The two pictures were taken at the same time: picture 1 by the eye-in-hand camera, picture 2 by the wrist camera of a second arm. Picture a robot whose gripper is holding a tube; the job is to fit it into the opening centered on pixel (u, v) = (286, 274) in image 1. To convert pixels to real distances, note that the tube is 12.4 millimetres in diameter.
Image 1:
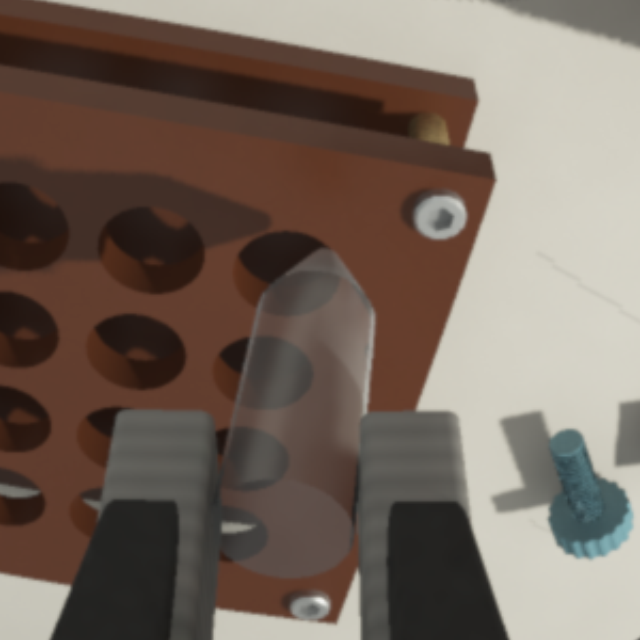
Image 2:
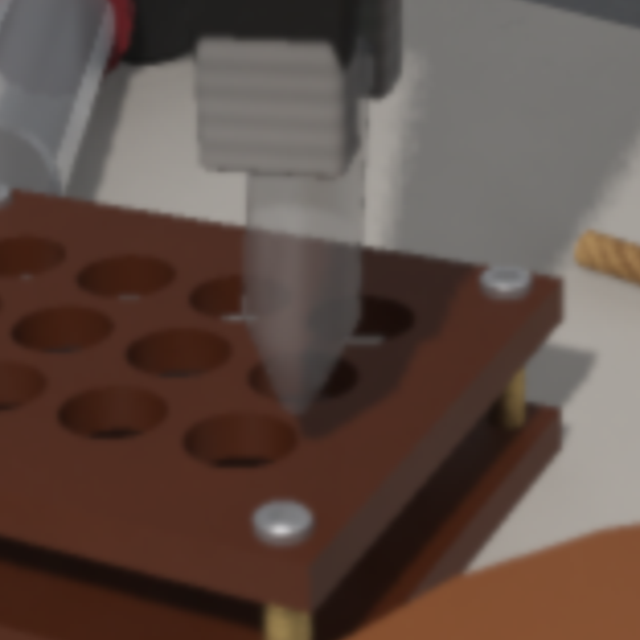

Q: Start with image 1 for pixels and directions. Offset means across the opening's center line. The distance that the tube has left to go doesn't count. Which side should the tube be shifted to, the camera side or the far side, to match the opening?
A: The far side, 8.0 mm.
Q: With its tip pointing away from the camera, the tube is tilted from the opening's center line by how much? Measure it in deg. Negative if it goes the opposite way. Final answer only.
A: 3
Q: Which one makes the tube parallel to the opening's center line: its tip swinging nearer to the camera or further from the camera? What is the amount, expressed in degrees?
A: 3° nearer
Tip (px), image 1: [325, 260]
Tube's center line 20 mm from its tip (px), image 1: [307, 372]
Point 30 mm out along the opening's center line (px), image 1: [279, 453]
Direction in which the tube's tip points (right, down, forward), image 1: [0.09, -0.50, 0.86]
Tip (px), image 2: [296, 407]
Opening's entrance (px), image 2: [240, 439]
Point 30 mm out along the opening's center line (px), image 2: [227, 201]
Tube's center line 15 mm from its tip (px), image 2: [301, 281]
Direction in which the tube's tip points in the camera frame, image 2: [0.03, 0.93, 0.36]
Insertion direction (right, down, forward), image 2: [0.12, 0.90, 0.41]
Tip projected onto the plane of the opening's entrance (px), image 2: [298, 467]
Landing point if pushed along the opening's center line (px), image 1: [325, 221]
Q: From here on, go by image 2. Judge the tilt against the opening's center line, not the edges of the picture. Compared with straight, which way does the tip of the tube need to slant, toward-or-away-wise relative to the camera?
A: Away from the camera
